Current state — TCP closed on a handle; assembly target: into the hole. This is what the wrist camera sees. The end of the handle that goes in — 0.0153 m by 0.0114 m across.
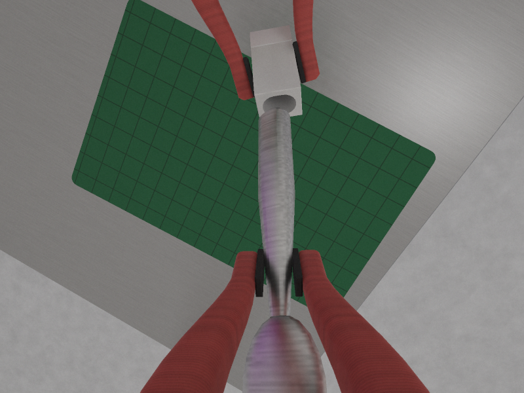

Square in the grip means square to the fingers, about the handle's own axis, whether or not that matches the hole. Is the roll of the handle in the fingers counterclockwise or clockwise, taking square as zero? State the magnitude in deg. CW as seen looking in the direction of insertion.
Counterclockwise, 27 degrees

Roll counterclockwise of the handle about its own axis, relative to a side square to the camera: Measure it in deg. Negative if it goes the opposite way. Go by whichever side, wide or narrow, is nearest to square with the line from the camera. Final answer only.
27

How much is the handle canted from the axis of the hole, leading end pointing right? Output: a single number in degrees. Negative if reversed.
4

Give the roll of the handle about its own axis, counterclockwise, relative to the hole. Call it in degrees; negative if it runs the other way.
21

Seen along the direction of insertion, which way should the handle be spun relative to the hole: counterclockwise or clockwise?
It should be spun clockwise.

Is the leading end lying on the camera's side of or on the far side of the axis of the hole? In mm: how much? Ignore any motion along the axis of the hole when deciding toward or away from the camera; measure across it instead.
Camera's side, 2.0 mm

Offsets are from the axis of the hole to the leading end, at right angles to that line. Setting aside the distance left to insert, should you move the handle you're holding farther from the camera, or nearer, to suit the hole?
Farther

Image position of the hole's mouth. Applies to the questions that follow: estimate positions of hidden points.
(279, 105)

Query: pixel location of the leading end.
(274, 113)

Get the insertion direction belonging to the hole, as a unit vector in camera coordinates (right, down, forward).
[-0.06, -0.86, 0.51]

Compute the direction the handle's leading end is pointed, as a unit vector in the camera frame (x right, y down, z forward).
[0.00, -0.86, 0.51]

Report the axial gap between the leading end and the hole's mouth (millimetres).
6.7 mm

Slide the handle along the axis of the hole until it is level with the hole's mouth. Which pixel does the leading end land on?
(272, 103)
